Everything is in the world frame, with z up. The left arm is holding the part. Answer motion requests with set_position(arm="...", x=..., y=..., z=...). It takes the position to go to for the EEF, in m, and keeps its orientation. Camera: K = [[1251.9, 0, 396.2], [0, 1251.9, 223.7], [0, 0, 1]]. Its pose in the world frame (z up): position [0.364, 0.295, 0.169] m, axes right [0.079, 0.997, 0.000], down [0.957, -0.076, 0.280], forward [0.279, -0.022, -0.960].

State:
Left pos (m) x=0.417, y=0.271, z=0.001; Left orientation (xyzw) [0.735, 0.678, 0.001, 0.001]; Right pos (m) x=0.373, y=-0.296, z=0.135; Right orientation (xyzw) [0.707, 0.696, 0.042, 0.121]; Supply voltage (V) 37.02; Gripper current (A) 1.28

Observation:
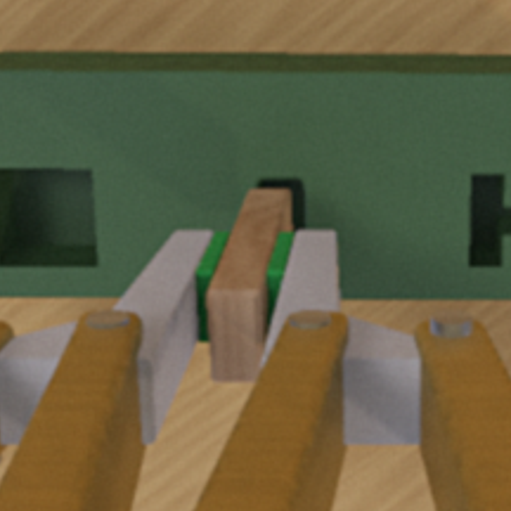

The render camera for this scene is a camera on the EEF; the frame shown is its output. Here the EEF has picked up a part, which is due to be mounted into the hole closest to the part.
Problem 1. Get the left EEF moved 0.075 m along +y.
set_position(arm="left", x=0.417, y=0.346, z=0.001)
